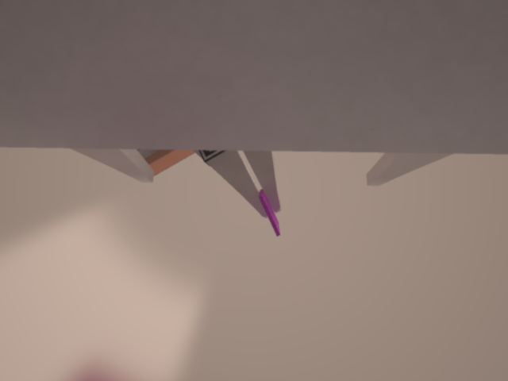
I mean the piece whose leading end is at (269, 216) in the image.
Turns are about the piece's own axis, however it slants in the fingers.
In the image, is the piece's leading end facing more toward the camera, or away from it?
toward
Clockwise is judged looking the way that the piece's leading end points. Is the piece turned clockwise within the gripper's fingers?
no
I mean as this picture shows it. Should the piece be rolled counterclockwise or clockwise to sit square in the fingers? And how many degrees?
4 degrees counterclockwise
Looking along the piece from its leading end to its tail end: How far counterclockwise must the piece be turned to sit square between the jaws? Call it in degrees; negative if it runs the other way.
4
